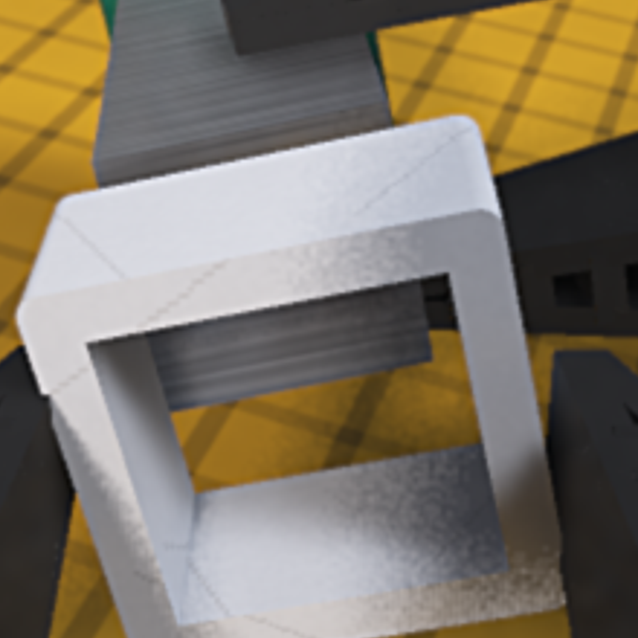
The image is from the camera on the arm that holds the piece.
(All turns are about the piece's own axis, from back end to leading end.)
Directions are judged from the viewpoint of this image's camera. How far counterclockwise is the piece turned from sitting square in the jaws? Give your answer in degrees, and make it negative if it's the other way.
12.9
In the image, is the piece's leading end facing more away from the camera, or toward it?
Away
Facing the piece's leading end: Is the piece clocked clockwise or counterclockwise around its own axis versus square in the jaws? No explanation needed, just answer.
Clockwise
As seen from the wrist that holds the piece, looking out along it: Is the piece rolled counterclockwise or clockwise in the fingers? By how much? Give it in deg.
Counterclockwise, 12.9°
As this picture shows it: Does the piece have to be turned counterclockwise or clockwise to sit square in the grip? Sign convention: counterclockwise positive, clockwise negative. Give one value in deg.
-12.9
